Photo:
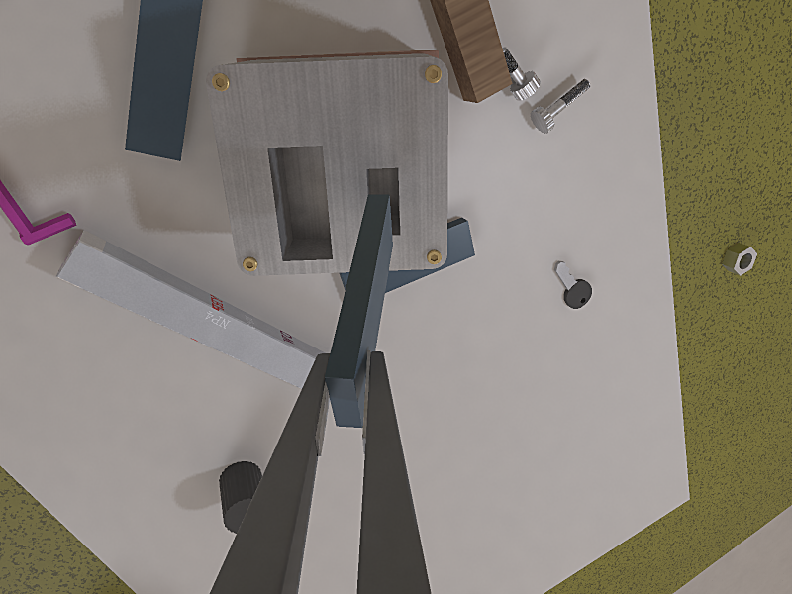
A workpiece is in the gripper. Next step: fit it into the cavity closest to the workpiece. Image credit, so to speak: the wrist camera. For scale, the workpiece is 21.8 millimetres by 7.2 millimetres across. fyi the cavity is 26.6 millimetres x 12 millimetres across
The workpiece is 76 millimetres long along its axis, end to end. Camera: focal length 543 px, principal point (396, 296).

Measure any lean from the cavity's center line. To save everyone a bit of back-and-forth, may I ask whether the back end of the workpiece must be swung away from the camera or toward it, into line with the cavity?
Toward
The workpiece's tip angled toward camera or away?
toward
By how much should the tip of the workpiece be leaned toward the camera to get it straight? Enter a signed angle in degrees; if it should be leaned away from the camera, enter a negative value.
-20°
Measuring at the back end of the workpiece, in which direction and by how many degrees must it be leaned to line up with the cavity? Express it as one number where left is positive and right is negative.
-6°
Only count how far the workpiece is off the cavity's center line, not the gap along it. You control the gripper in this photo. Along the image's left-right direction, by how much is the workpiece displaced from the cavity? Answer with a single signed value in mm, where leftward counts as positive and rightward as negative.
+0.9 mm
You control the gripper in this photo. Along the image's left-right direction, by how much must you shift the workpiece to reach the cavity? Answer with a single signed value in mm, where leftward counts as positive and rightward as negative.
-0.9 mm
